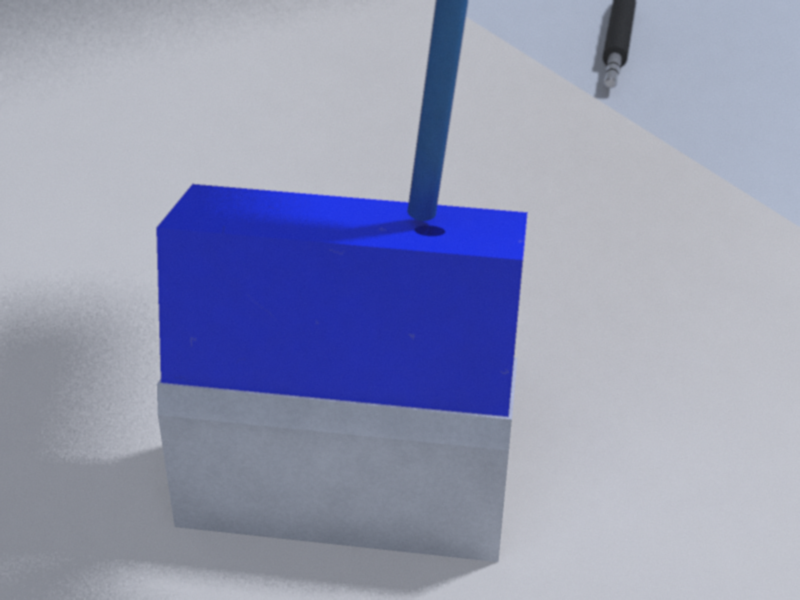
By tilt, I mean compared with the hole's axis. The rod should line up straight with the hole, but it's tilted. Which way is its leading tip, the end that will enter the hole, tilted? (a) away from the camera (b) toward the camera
a

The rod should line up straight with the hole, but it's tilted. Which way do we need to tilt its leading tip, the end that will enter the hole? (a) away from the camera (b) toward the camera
b

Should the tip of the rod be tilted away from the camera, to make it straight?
No

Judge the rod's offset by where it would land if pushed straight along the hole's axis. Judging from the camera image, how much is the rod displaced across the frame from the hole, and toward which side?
1.5 mm toward the left

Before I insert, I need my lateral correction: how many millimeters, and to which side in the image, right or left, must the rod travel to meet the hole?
1.5 mm, right

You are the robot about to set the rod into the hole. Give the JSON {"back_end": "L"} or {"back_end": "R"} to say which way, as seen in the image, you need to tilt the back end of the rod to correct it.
{"back_end": "L"}

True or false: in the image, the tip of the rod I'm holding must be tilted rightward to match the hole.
True

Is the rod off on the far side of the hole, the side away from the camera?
Yes

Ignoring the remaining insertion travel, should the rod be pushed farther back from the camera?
No.
